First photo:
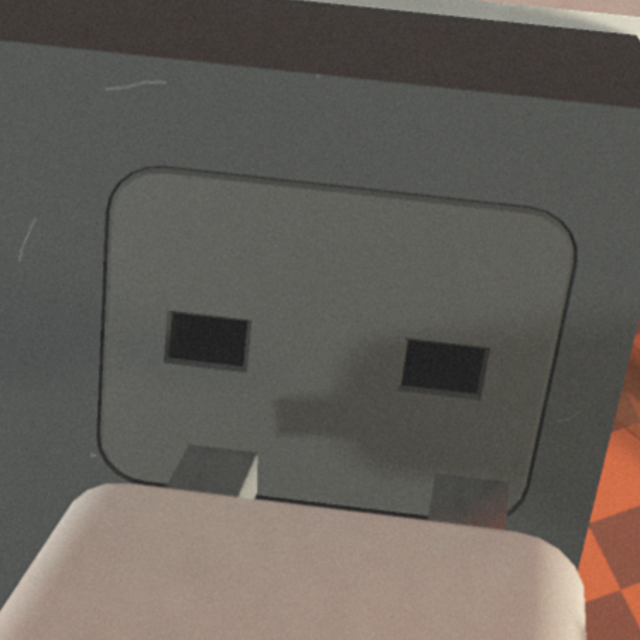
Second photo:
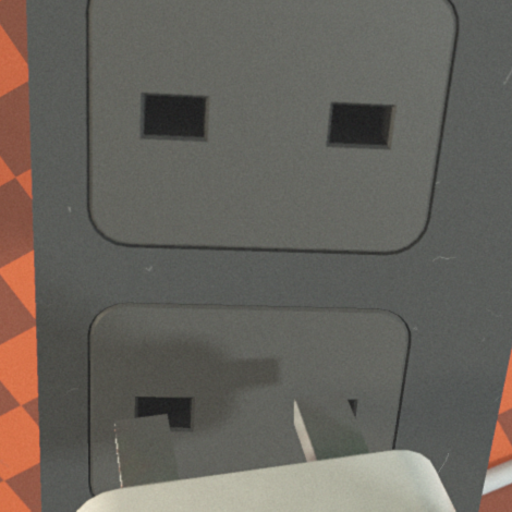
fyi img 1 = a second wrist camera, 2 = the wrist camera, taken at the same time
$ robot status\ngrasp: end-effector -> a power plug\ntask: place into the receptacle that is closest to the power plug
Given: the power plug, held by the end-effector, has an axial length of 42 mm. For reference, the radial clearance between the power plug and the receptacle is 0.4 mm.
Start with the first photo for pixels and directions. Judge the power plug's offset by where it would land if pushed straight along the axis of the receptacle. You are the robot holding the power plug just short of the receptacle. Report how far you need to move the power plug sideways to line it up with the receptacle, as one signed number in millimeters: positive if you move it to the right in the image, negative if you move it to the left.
-2 mm

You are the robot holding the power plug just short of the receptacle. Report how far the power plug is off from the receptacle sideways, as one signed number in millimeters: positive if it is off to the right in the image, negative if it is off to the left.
+2 mm

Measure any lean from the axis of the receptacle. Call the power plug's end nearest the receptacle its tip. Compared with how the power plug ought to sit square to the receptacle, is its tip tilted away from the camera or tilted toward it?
Away from the camera

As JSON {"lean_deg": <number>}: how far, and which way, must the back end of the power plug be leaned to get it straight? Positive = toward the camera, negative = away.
{"lean_deg": -4}

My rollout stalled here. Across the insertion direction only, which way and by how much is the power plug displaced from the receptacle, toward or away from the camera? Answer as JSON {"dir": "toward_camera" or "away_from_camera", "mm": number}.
{"dir": "away_from_camera", "mm": 7}

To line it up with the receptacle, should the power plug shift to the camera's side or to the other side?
the camera's side

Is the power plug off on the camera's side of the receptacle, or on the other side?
the other side

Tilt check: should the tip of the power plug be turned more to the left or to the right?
left

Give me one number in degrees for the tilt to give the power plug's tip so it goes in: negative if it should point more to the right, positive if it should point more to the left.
+7°

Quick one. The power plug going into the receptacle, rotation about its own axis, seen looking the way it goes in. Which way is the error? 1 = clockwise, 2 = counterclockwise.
2

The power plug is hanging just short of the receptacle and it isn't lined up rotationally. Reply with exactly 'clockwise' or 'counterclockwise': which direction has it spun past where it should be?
counterclockwise
